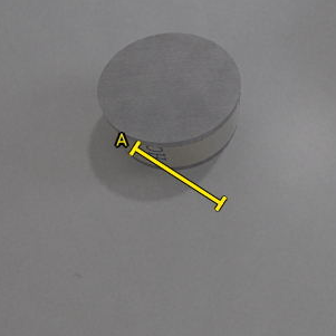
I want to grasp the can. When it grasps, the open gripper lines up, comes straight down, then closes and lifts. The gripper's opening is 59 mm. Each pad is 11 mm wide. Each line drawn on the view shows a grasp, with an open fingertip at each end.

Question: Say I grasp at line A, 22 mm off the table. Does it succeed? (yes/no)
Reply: no
